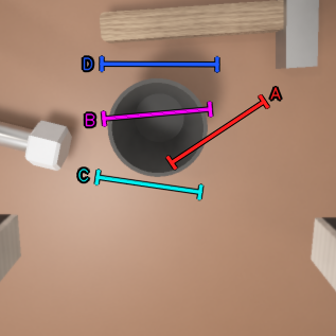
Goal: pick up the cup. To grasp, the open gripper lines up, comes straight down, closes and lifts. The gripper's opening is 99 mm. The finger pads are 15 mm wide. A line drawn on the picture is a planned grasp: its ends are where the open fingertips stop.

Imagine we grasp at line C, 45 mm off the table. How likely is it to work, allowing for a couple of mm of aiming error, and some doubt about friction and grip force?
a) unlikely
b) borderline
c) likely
a
